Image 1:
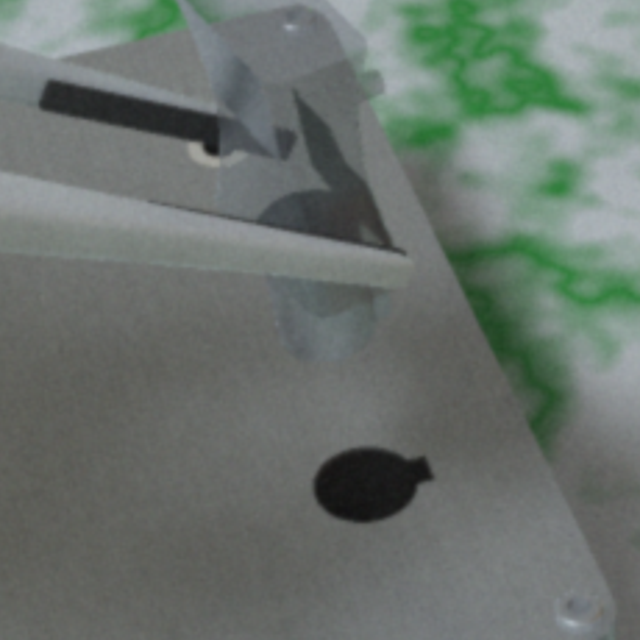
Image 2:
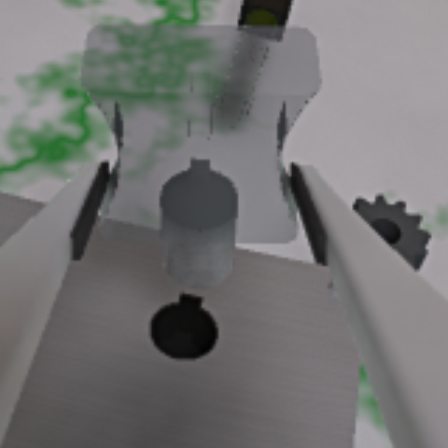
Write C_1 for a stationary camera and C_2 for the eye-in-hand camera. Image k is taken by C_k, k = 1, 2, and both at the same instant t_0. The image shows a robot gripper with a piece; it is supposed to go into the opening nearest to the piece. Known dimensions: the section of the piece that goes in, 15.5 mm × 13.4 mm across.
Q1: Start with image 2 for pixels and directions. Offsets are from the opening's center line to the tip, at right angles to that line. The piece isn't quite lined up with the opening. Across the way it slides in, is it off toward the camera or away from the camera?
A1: toward
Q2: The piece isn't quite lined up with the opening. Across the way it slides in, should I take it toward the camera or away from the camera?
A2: away
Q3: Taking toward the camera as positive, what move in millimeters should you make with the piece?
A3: -3.1 mm
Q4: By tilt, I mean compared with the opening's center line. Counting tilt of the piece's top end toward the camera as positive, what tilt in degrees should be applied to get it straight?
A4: -3°
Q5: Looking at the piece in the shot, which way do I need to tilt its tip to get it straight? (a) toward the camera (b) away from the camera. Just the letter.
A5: a
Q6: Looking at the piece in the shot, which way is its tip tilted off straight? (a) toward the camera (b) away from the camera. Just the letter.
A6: b
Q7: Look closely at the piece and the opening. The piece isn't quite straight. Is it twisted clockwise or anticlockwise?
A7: anticlockwise
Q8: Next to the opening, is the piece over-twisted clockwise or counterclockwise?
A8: counterclockwise
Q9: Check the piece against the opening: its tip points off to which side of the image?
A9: Right
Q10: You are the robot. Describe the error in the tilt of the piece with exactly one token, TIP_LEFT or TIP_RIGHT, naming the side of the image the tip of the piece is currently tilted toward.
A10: TIP_RIGHT
